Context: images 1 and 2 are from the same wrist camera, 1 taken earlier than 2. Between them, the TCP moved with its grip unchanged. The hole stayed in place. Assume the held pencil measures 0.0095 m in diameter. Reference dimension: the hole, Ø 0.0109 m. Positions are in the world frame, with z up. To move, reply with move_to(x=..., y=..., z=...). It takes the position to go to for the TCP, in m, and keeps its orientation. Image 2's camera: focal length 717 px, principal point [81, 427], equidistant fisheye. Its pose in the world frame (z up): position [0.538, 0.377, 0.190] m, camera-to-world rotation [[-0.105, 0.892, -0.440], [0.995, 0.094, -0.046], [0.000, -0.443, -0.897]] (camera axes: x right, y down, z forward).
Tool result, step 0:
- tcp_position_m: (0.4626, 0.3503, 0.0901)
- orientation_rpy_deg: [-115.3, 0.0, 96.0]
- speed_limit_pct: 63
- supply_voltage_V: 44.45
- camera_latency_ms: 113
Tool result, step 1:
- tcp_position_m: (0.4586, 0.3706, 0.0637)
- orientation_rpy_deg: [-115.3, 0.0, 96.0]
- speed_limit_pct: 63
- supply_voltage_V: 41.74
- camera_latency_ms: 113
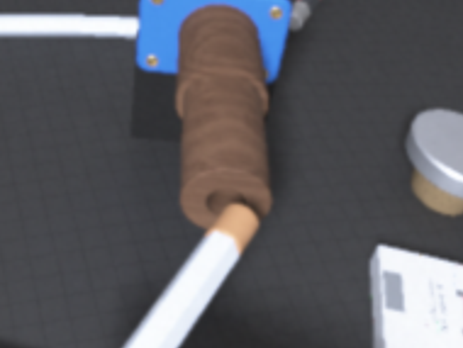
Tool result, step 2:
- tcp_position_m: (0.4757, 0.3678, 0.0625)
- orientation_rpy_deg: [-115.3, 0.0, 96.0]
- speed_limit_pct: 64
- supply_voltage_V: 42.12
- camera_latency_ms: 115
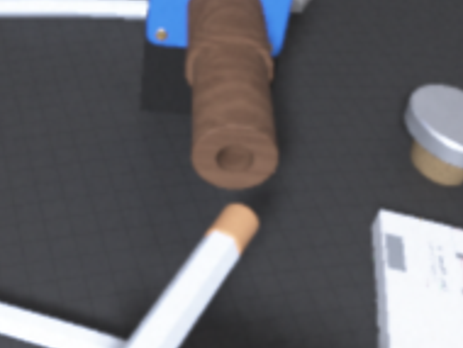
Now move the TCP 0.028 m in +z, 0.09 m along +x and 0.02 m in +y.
move_to(x=0.5657, y=0.3878, z=0.0905)

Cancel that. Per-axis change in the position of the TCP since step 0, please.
(0.0131, 0.0175, -0.0276)

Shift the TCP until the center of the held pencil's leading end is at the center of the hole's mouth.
move_to(x=0.4469, y=0.3678, z=0.0564)
